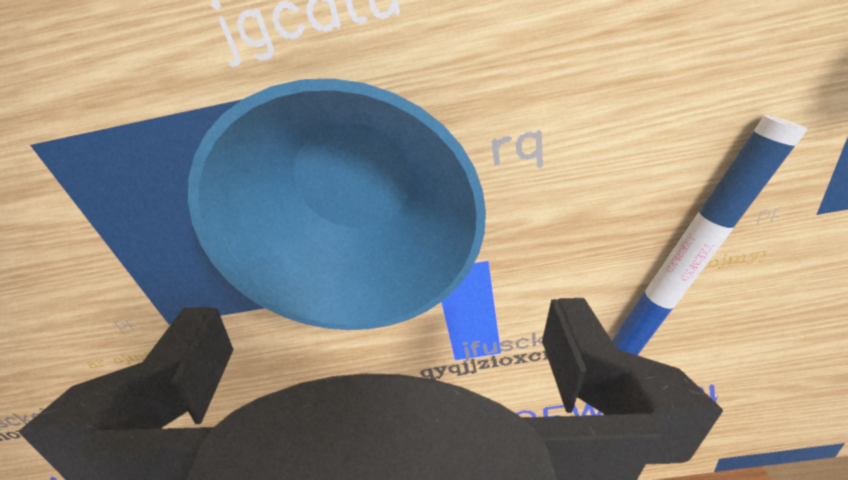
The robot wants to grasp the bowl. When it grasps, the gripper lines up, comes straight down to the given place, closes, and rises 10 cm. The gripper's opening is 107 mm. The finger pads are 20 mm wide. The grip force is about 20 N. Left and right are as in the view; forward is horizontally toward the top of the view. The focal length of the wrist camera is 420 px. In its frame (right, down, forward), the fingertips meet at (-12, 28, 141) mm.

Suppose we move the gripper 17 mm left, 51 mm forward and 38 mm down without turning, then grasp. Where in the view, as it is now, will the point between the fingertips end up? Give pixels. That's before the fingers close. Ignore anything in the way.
(333, 138)

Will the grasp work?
Yes
